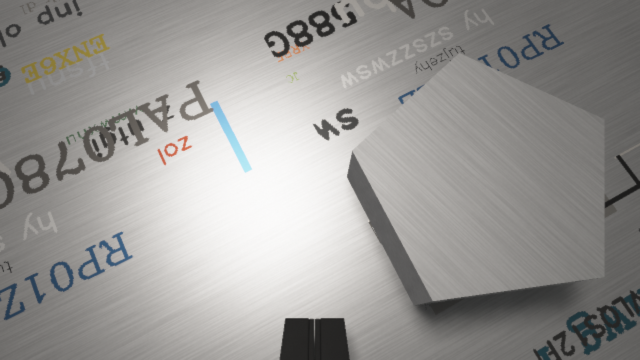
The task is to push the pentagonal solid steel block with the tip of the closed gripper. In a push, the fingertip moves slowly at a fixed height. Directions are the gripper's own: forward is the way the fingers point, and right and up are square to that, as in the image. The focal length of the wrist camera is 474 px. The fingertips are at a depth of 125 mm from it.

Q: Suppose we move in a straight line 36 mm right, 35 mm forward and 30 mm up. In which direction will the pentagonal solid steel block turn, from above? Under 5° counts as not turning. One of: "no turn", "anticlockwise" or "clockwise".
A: clockwise

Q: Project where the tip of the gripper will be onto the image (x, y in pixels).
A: (437, 169)
